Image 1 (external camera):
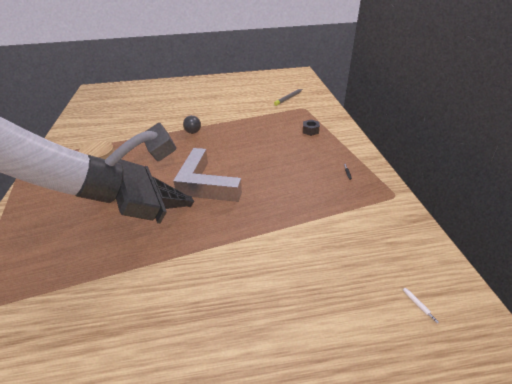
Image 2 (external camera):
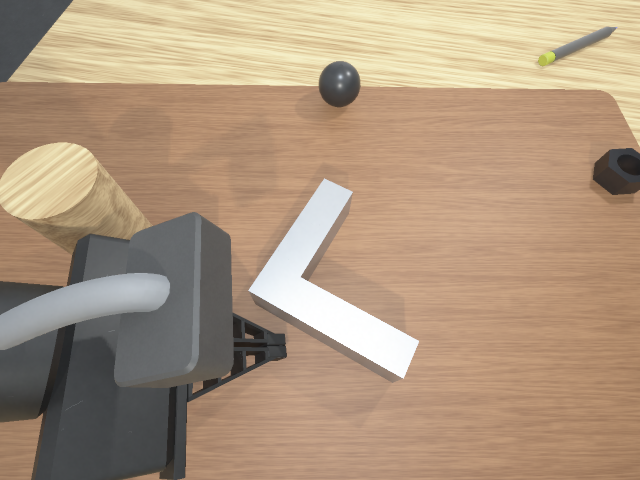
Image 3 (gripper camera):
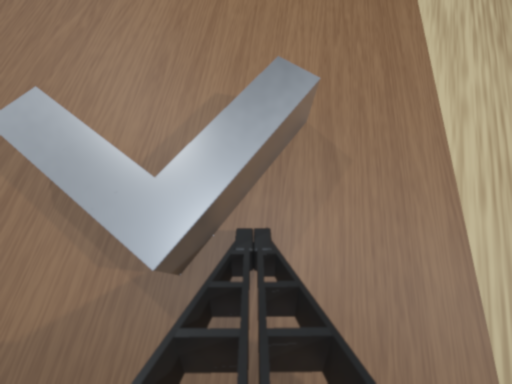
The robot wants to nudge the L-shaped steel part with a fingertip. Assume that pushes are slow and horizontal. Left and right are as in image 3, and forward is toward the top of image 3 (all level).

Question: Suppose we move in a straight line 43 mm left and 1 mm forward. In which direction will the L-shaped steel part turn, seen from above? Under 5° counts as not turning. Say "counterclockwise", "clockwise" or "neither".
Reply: clockwise
